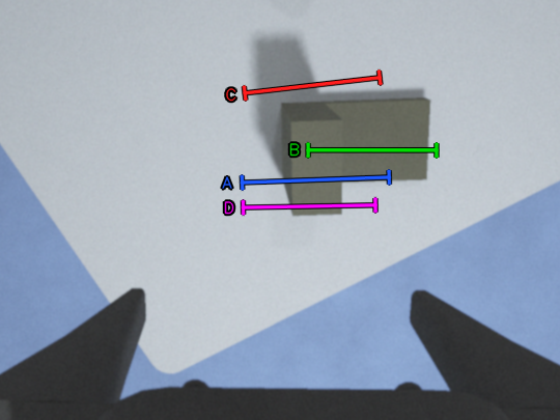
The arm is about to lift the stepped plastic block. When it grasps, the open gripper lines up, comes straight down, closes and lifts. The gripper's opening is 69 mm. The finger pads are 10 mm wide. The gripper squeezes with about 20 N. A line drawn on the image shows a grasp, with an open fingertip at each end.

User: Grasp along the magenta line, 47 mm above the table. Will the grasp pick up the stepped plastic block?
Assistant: Yes.
